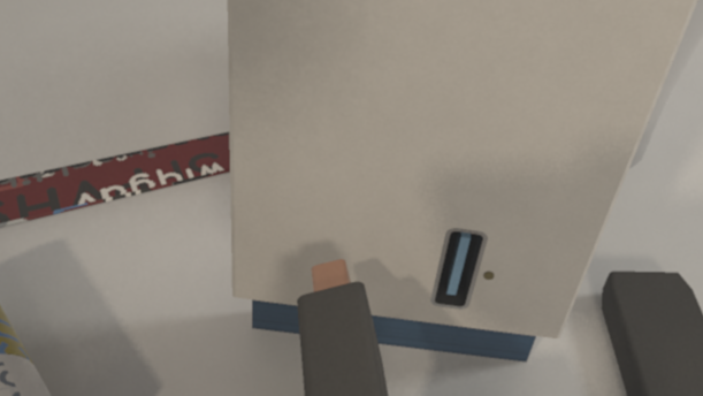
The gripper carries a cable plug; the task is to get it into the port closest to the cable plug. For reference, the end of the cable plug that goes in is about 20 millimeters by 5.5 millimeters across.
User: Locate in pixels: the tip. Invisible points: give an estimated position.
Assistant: [337, 297]

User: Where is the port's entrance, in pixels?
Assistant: [458, 270]

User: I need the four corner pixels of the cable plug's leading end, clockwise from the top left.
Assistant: [310, 265], [344, 257], [362, 326], [331, 334]

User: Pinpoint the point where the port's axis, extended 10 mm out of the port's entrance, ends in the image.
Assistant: [454, 315]

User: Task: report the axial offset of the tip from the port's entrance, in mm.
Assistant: 9 mm

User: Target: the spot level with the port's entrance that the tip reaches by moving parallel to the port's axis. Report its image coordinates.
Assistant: [347, 257]

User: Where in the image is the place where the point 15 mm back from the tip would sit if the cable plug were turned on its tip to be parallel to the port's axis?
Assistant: [318, 376]

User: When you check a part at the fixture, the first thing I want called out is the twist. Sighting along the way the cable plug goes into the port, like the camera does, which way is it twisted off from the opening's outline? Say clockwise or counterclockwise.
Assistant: counterclockwise

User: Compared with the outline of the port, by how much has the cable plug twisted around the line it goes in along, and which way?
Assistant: Anticlockwise, 13°.

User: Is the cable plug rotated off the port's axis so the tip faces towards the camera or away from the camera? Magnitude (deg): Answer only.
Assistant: 0°

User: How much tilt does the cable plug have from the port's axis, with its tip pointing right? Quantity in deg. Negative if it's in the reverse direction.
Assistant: -17

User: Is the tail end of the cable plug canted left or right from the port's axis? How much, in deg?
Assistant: right, 17°

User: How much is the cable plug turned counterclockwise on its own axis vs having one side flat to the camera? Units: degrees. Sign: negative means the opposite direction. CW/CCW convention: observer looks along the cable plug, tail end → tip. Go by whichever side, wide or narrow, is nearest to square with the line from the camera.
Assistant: 5
